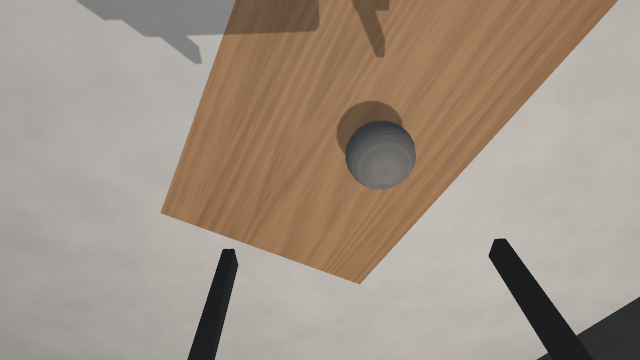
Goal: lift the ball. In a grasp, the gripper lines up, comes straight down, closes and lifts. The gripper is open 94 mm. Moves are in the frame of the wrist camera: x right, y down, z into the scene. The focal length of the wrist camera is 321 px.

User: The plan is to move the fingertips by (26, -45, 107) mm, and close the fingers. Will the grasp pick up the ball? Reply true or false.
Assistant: true

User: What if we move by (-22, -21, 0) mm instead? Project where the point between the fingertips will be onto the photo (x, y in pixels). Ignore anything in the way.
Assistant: (303, 193)

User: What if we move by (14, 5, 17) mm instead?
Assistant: (390, 254)

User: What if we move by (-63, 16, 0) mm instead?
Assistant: (193, 292)

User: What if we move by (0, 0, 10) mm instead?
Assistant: (360, 245)
